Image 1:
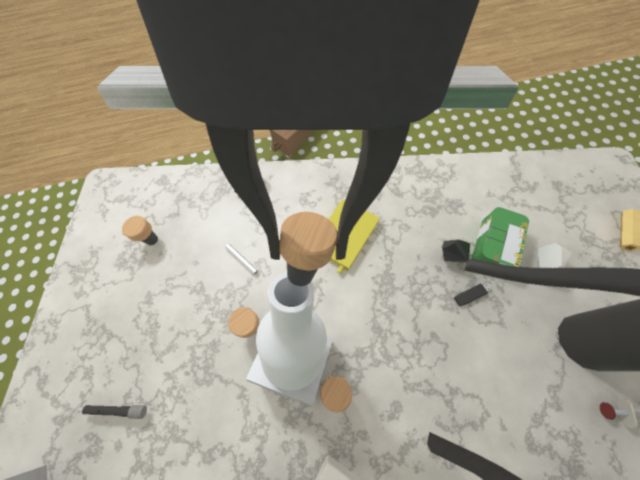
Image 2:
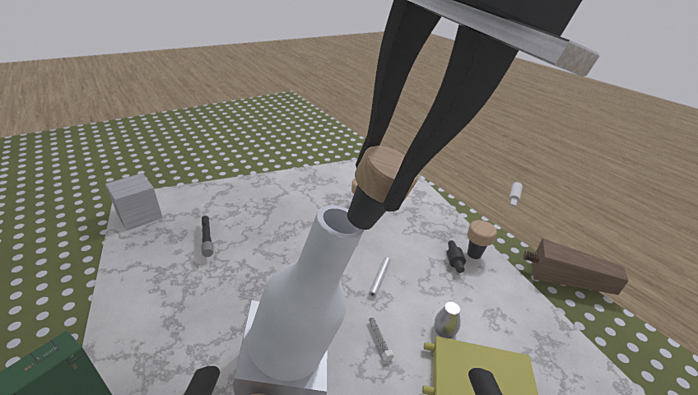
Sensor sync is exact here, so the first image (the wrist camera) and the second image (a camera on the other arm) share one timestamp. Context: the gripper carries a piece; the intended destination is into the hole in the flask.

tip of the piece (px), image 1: x=300, y=275
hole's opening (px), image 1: x=291, y=291
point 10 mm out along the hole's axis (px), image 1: x=291, y=281
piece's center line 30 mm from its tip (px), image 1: x=308, y=239
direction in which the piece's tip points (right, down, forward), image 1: [-0.14, 0.63, 0.77]
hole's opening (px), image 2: x=341, y=220
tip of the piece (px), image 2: x=360, y=218
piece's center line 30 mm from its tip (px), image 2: x=387, y=173
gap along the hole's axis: 5 mm
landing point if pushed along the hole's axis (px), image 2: x=356, y=227
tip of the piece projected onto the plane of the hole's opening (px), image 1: x=299, y=280

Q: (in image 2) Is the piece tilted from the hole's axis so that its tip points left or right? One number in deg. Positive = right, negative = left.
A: -3.6

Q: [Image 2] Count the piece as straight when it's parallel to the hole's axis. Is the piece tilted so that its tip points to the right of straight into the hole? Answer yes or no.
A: no

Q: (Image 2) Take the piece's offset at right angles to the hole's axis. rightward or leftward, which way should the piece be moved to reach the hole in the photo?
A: leftward

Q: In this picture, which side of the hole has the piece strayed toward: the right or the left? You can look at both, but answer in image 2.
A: It has strayed toward the right.

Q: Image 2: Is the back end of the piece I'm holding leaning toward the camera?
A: Yes.

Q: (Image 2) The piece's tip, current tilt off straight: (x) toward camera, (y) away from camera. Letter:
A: y

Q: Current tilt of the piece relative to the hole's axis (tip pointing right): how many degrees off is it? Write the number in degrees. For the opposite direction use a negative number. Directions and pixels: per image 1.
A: -5.9

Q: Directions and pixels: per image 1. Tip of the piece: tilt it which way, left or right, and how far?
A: 5.9° to the right

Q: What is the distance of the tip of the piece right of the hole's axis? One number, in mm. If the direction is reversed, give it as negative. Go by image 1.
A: 5

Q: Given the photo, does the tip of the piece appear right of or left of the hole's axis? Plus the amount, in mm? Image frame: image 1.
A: right, 5 mm
